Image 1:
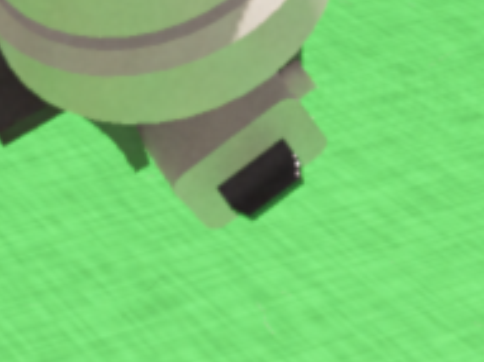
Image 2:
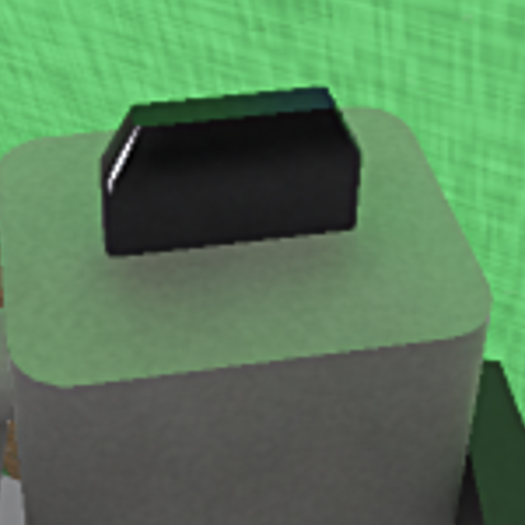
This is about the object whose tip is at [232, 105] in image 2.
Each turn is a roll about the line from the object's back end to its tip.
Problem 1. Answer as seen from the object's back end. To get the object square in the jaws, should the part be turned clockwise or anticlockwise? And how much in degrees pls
Anticlockwise, 12°

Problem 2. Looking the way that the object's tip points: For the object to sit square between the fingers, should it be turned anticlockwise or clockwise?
Anticlockwise

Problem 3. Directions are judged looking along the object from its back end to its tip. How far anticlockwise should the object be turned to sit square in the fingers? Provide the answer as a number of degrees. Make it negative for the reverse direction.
12
